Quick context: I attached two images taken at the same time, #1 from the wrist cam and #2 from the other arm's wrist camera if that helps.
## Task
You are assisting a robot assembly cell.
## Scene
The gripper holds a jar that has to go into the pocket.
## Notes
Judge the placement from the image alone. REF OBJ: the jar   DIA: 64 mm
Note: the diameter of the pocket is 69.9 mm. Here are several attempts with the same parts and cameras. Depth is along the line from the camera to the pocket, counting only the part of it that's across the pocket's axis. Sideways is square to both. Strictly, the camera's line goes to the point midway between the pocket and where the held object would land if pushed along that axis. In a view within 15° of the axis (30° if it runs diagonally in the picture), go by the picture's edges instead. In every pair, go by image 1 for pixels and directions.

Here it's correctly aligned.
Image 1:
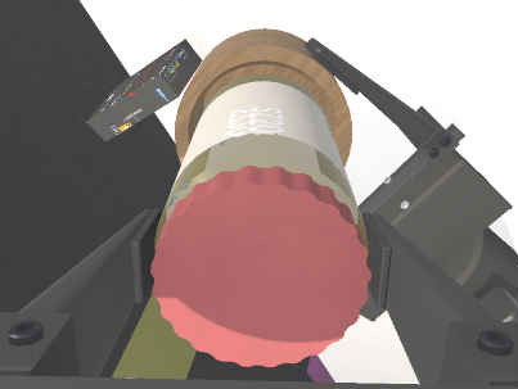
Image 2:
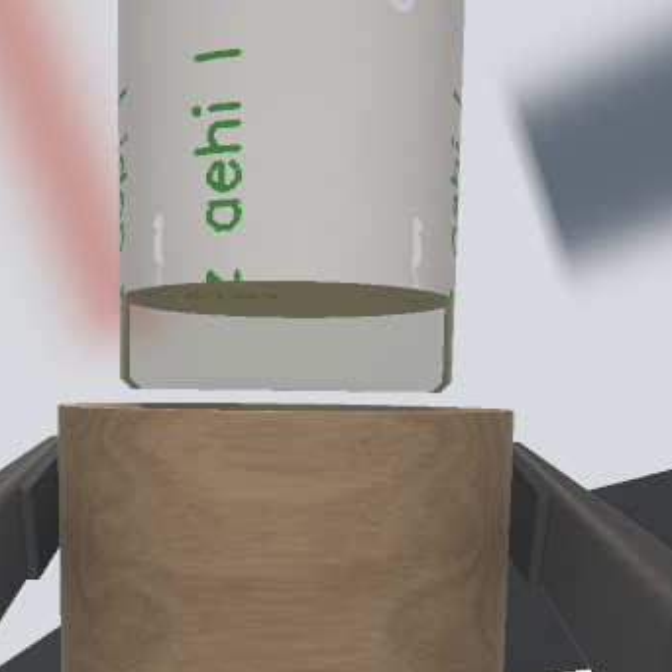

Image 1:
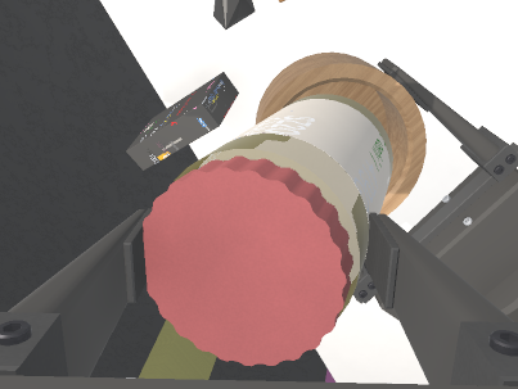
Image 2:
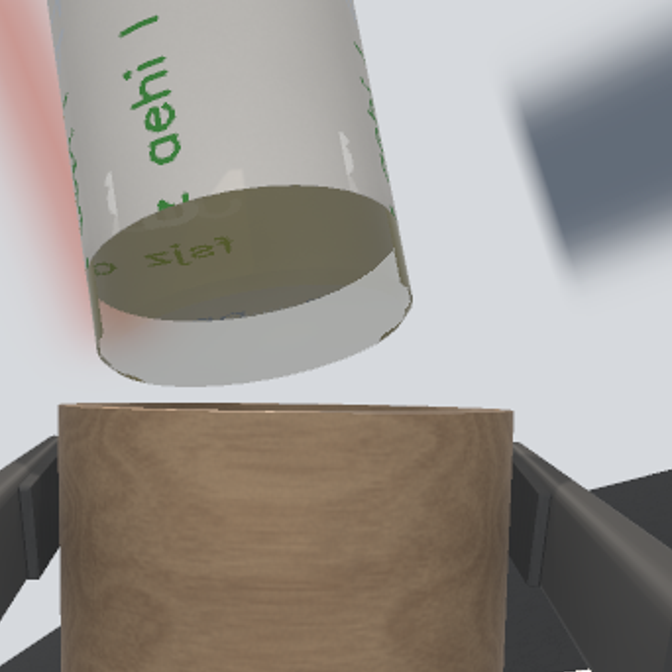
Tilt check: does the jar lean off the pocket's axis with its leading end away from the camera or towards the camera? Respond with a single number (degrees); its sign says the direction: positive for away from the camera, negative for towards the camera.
8
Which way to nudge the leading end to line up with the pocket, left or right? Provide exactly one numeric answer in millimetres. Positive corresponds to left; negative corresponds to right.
-8
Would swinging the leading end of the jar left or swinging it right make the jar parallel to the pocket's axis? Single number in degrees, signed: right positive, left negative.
-15
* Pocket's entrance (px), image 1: [339, 153]
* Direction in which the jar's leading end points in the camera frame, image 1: [0.31, -0.37, 0.87]

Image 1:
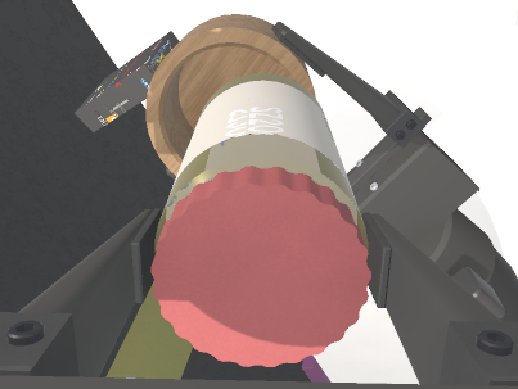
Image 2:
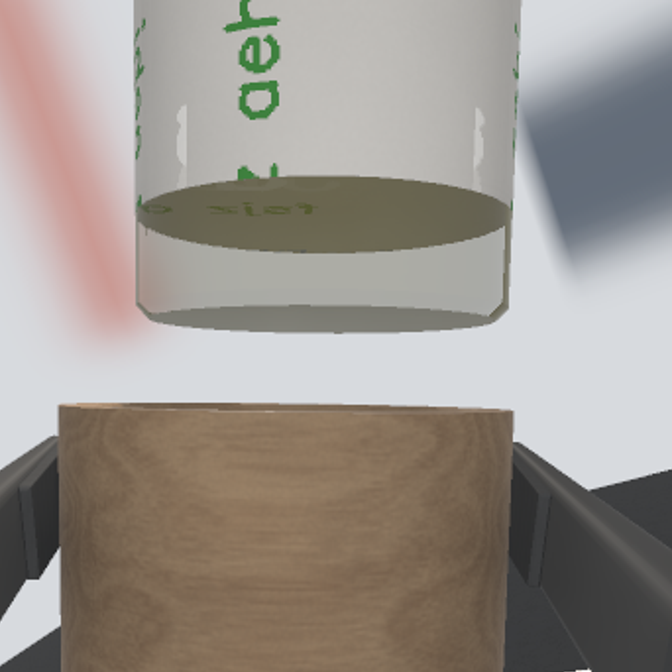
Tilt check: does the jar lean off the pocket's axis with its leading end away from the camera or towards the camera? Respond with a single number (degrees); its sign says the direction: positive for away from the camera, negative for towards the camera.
0
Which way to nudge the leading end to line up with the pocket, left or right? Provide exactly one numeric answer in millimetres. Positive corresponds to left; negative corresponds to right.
16
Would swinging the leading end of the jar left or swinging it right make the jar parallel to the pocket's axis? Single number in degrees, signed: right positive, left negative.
0
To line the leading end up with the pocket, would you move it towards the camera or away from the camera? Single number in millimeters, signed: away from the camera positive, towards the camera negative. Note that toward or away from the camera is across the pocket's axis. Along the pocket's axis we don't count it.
-4
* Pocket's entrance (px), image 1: [231, 119]
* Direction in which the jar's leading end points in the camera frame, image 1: [0.01, -0.48, 0.88]

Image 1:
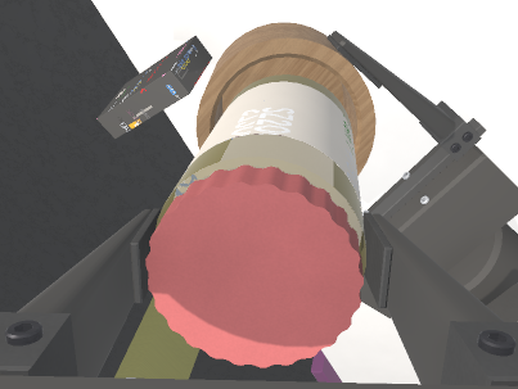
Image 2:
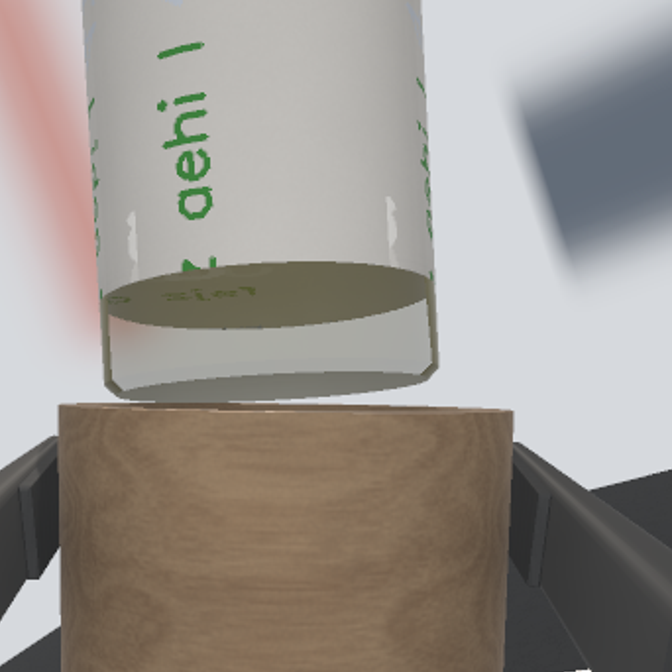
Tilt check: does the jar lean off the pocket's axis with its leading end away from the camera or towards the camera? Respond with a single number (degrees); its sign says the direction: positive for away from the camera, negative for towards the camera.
1
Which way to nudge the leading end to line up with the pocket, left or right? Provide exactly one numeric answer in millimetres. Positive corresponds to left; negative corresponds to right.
0
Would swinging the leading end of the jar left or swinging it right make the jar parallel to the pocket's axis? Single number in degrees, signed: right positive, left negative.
-6
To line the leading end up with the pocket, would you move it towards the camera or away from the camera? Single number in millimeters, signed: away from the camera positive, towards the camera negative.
-3
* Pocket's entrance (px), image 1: [285, 132]
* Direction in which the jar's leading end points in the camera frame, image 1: [0.12, -0.47, 0.87]

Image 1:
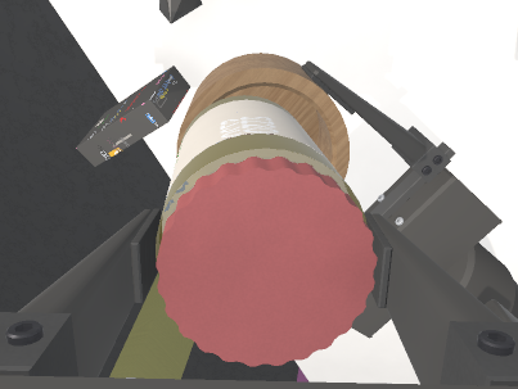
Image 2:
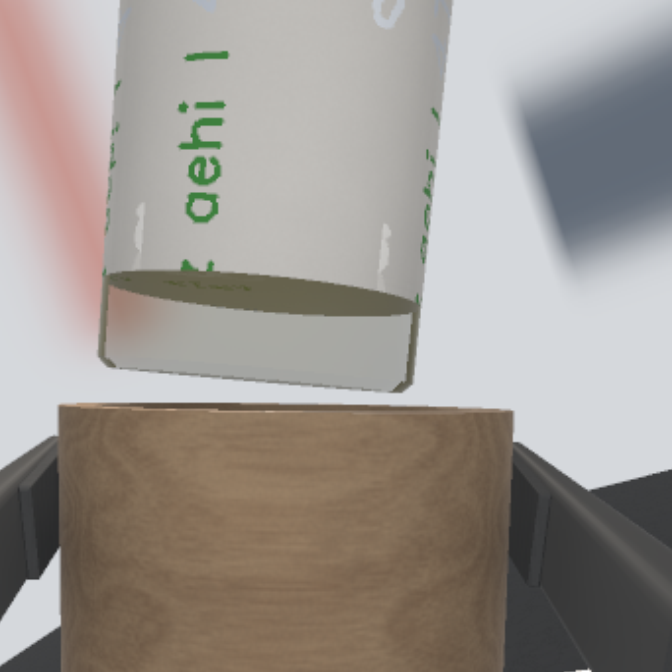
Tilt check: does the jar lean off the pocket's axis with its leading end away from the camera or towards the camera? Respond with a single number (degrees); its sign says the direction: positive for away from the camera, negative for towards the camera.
3
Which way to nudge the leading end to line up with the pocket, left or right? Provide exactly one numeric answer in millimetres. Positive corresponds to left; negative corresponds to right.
-10
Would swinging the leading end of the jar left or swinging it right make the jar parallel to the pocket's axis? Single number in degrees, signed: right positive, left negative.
3
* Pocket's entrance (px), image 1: [263, 157]
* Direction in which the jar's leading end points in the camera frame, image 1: [-0.07, -0.38, 0.92]
